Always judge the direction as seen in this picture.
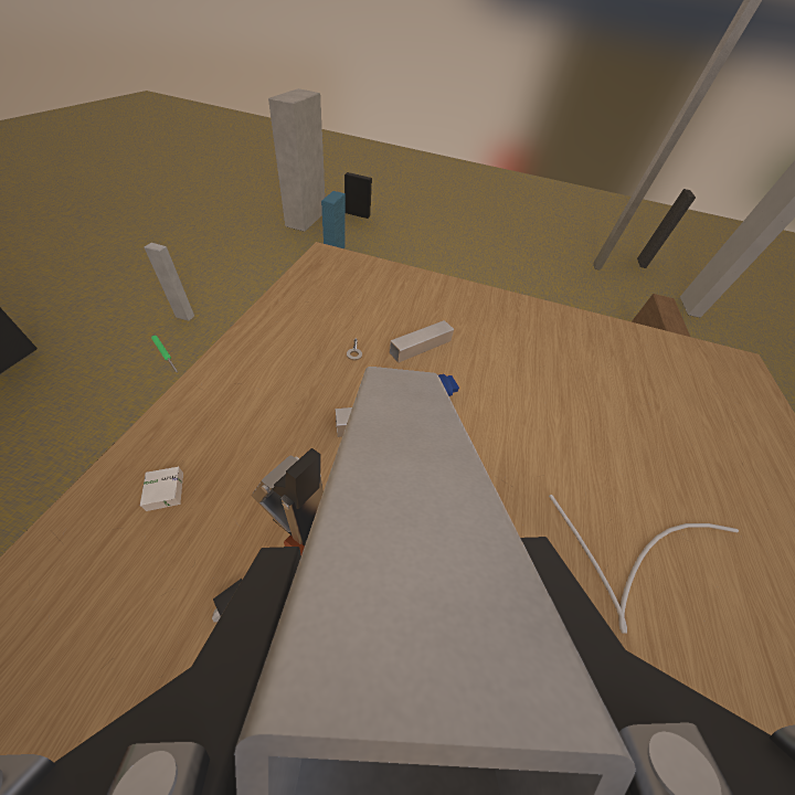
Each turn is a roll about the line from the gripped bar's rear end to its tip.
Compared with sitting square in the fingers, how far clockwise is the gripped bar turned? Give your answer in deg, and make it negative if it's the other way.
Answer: 8.3
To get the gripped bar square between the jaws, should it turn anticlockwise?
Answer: yes
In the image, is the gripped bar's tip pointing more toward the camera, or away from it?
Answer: away
